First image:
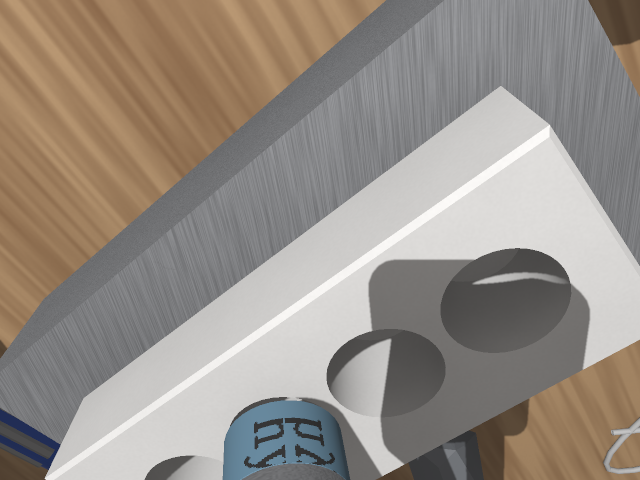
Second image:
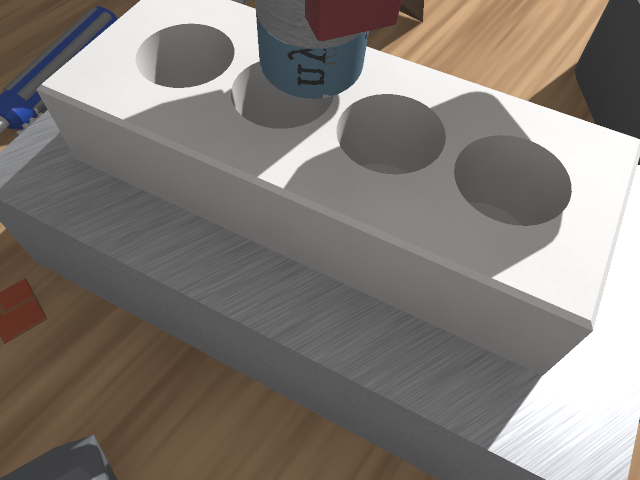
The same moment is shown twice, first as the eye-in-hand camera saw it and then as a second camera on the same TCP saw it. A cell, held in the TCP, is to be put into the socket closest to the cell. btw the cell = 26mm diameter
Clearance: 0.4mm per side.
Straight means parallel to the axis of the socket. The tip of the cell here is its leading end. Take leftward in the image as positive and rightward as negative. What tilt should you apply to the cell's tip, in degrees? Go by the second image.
-2°
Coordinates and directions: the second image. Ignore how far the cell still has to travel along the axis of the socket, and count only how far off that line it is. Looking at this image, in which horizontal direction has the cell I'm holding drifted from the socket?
To the right.
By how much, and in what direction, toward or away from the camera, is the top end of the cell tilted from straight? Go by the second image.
6° toward the camera
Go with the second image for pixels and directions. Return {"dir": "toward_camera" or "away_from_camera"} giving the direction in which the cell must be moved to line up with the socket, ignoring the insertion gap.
{"dir": "toward_camera"}
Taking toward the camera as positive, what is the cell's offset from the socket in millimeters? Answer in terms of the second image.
-2 mm
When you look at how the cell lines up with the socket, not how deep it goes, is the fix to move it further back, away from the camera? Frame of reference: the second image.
No
